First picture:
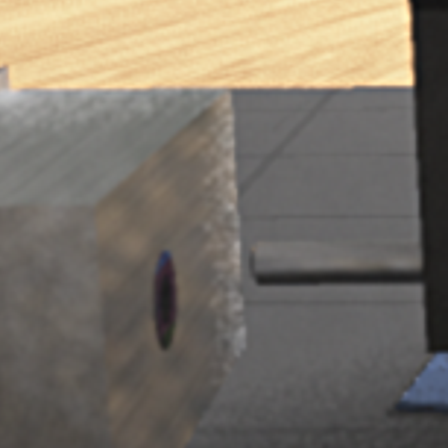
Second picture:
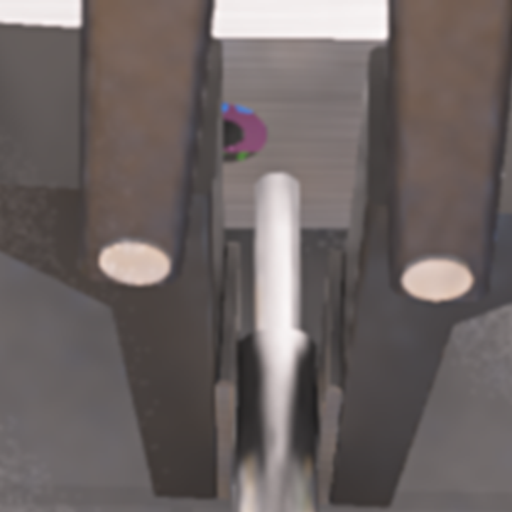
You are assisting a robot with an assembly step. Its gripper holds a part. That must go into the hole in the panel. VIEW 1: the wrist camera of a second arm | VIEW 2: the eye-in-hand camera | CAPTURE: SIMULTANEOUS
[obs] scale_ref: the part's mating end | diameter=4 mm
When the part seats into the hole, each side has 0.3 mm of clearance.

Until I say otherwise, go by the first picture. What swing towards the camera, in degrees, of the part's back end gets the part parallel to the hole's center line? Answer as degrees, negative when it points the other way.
0

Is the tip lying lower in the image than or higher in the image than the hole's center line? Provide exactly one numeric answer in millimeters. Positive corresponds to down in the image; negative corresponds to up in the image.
-3.1

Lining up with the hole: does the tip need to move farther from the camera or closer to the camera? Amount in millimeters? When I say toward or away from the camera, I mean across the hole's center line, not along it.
4.8 mm closer
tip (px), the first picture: [252, 263]
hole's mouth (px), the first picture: [165, 300]
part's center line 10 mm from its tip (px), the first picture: [362, 262]
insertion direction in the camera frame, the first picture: [-1.00, 0.01, -0.01]
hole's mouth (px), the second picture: [220, 133]
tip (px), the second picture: [277, 181]
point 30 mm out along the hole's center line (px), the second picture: [215, 411]
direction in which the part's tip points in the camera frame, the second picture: [-0.02, -0.92, 0.39]
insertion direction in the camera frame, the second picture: [-0.02, -0.92, 0.39]
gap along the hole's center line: 6.8 mm
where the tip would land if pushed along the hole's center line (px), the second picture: [277, 121]
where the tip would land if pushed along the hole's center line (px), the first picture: [177, 264]

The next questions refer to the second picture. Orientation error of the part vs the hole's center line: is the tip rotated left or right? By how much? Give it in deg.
0 degrees
